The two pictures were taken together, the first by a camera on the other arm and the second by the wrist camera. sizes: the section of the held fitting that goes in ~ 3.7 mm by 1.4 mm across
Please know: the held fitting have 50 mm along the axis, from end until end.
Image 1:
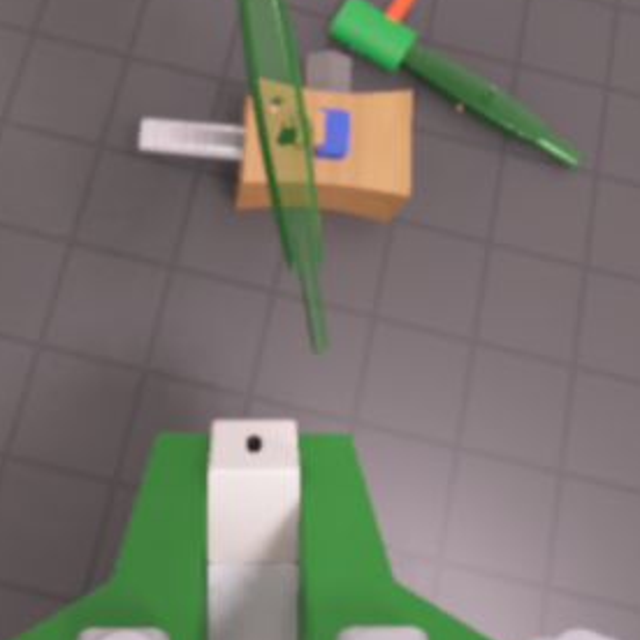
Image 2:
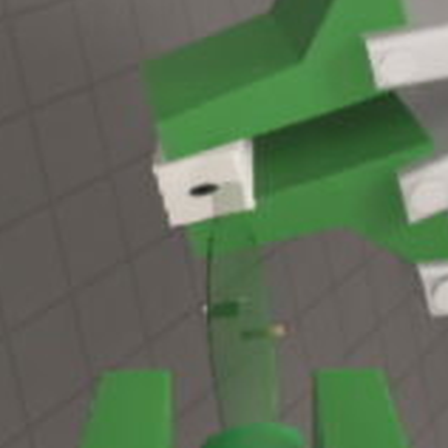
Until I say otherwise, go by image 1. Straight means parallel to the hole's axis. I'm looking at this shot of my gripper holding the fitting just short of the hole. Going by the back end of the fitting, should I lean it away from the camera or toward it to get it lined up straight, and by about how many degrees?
Away from the camera, 2°
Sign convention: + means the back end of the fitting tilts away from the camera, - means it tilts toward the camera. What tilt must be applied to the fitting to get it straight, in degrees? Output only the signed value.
+2
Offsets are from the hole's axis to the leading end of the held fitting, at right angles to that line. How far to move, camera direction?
4 mm away from the camera.
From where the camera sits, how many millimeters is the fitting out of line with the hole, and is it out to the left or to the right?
6 mm, to the right
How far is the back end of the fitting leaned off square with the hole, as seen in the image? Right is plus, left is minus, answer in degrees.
-10°
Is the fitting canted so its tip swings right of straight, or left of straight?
Right
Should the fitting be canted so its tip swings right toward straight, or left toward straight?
Left
